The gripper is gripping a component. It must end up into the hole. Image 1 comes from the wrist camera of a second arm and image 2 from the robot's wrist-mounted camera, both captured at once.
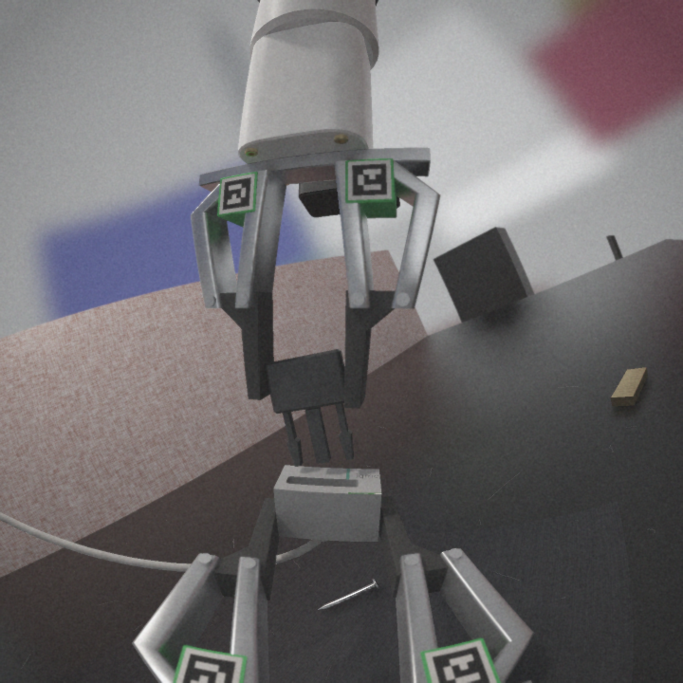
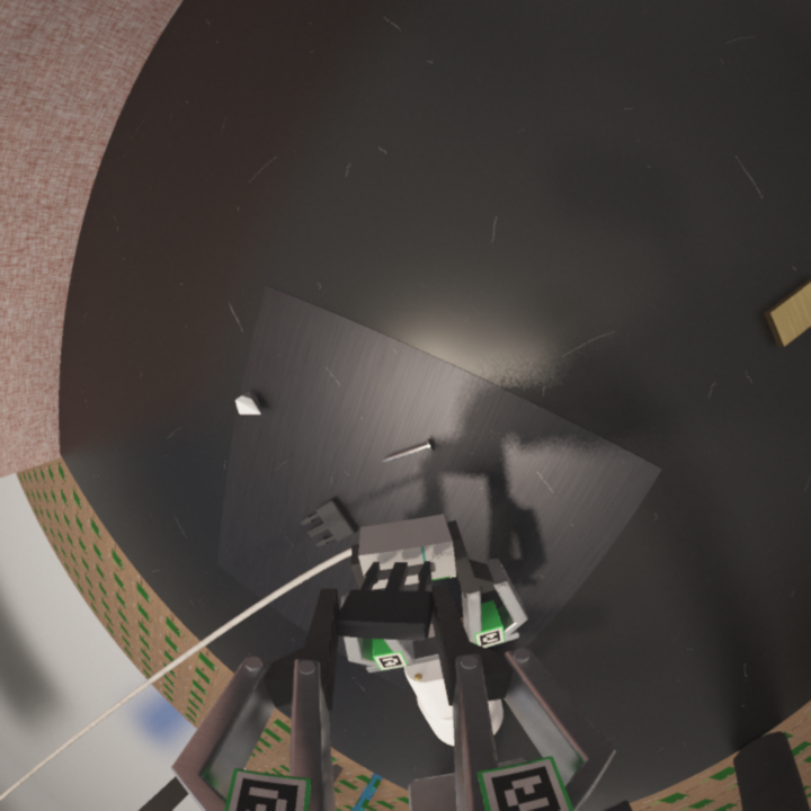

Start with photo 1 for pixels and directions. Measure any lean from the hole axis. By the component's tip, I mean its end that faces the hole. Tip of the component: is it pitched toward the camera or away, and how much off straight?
Toward, 8.7°

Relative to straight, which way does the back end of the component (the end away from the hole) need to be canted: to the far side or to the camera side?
Camera side

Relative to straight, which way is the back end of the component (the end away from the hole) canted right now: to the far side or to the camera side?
Far side

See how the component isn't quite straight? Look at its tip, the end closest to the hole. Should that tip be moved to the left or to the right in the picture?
Left

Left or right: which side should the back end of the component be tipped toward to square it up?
Right

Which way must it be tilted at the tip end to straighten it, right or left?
left

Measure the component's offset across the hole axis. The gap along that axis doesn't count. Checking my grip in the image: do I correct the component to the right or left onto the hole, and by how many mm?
Left, 1 mm

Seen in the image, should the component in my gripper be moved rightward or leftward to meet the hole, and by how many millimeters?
Leftward, 1 mm

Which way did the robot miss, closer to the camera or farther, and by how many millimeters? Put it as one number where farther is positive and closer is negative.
+8 mm

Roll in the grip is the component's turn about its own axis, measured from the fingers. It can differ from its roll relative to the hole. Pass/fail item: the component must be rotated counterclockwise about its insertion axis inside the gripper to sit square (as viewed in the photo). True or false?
False

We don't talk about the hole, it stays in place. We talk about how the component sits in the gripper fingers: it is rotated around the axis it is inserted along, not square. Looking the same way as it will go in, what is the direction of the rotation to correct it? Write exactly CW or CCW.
CW

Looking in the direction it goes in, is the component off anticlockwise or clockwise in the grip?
anticlockwise
